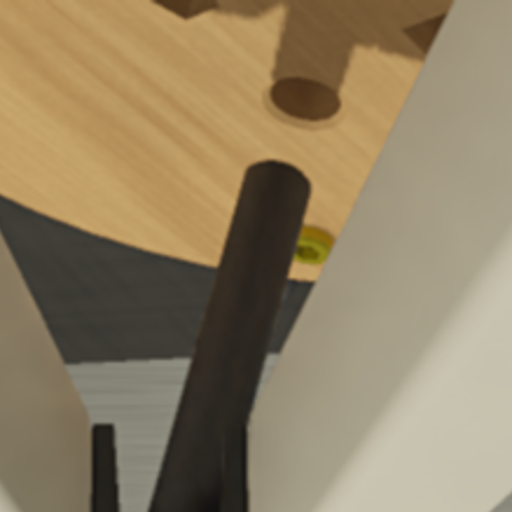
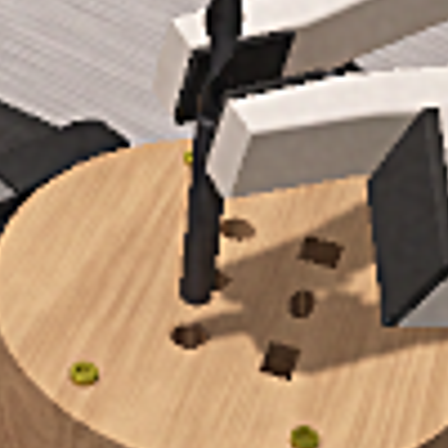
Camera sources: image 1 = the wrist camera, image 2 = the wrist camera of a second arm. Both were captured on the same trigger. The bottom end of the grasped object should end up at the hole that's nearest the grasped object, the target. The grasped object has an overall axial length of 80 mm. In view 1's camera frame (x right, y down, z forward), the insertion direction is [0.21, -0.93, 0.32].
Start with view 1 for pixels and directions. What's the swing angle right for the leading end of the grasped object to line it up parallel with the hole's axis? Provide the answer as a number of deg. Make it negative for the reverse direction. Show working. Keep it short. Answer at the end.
Leading end at (279, 176)
30 mm back along its center line: (189, 499)
If it were straight, that would be at (204, 502)
The difference has a component of 15.0 px left
At about 12.84 px/mm, that's 15.0 / 12.84 = 1.2 mm
Its tail end leans asin(1.2 / 30) = 2° that way, so its leading end points right
=> -2
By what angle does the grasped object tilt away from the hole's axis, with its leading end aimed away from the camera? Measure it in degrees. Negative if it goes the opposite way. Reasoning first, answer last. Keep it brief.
If it were straight, the grasped object would be seen about 58° from end-on
It's seen about 58° from end-on
Its tail end leans 58 - 58 = 0°
=> 0
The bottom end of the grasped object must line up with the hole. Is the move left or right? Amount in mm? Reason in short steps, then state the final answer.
Leading end at (279, 176), hole at (303, 104)
Gap along the axis ≈ 7.7 mm
Pushed straight in, it lands at (297, 98)
Its miss has a component of 7.2 px left
Scale that way ≈ 11.84 px/mm
Offset = 7.2 / 11.84 = 0.6 mm
=> Right, 0.6 mm
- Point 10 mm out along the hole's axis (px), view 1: (280, 205)
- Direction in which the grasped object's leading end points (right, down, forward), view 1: [0.25, -0.92, 0.31]
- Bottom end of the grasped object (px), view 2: (195, 297)
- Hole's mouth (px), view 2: (189, 334)
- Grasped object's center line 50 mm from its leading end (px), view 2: (222, 35)
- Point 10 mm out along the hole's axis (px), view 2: (195, 290)
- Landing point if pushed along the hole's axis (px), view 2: (190, 331)
